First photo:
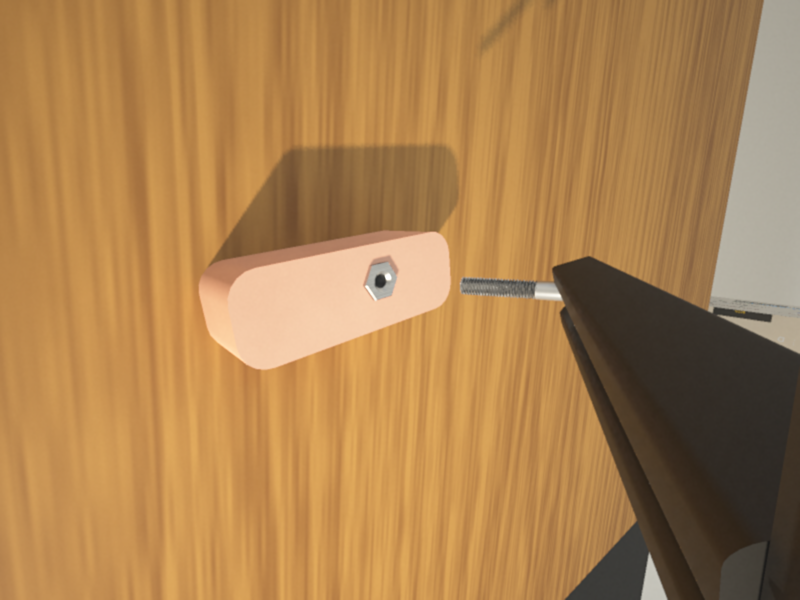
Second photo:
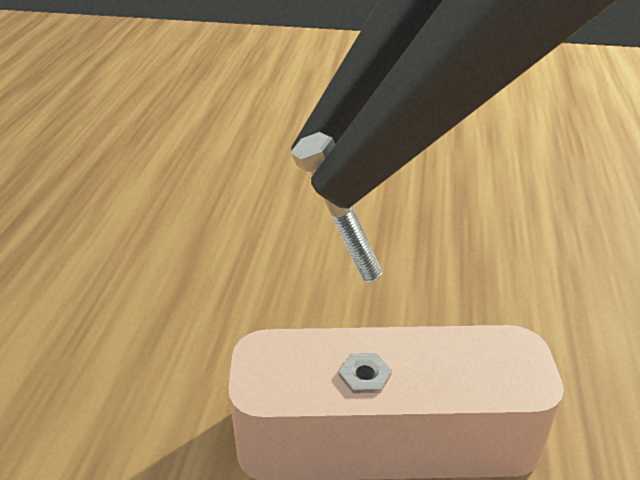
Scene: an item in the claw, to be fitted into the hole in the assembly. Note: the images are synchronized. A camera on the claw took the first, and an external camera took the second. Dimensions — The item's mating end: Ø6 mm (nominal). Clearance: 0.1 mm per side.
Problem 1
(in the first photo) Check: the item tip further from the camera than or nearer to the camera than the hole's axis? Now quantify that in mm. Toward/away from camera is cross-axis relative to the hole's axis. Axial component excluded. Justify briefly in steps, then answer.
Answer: The first photo: leading end at [462, 285], hole at [382, 281]
The second photo: leading end at [372, 275], hole at [365, 369]
Let g be the gap along the axis, d the offset away from the first photo's camera, and s the offset downward in the first photo
s ≈ -3.6 mm
In the first photo it looks 26.2 mm out along the axis: 0.63 g + 0.78 d + 0.01 s = 26.2
In the second photo it looks 0.3 mm across the axis (right is positive): -0.97 d + 0.23 s = 0.3
Solving: g = 43.1 mm, d = -1.2 mm
Answer: 1.2 mm nearer

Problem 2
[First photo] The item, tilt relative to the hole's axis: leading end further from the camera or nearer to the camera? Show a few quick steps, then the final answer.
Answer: If it were straight, the item would be seen about 50° from end-on
It's seen about 72° from end-on
Its back end leans 72 - 50 = 22° further from the camera, so its leading end points nearer to the camera
Answer: nearer

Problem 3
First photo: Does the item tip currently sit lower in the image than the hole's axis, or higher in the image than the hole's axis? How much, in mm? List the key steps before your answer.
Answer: Leading end at [462, 285], hole at [382, 281]
Gap along the axis ≈ 43.1 mm
Pushed straight in, it lands at [381, 272]
Its miss has a component of 8.6 px toward the top of the picture
Scale that way ≈ 2.42 px/mm
Offset = 8.6 / 2.42 = 3.6 mm
Answer: 3.6 mm higher

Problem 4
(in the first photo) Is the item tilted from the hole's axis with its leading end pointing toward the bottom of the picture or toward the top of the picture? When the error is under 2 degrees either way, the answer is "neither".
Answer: down

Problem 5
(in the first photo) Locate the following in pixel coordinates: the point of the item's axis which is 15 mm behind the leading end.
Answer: [508, 288]

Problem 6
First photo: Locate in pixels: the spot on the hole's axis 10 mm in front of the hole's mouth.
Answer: [398, 284]

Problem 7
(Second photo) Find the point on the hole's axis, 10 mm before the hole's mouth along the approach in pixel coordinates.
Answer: [366, 348]

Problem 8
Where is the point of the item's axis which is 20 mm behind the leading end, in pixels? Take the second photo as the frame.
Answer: [346, 219]

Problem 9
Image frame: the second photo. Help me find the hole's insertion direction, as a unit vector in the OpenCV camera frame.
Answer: [0.00, 0.79, 0.62]

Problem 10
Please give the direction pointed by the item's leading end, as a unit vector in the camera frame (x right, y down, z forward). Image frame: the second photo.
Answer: [0.38, 0.74, 0.56]

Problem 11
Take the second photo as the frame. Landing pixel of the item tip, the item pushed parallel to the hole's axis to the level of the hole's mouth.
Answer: [365, 379]
